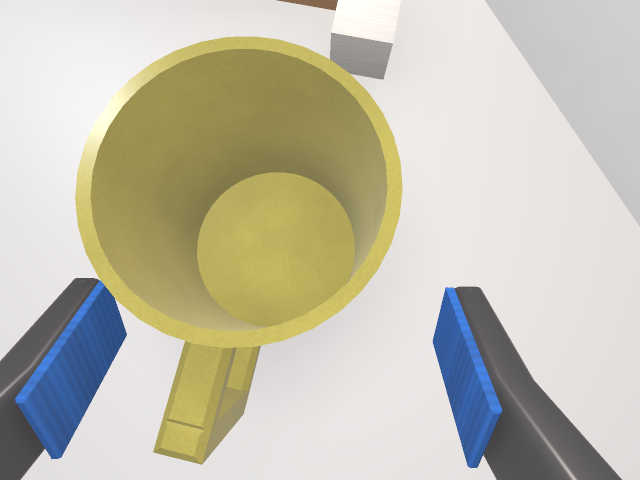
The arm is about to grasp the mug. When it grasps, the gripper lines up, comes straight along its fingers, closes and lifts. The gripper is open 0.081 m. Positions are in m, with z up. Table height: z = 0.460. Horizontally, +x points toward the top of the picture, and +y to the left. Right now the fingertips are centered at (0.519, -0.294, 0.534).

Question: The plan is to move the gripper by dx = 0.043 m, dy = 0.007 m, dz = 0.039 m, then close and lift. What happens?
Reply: The fingers miss it, and close on air.
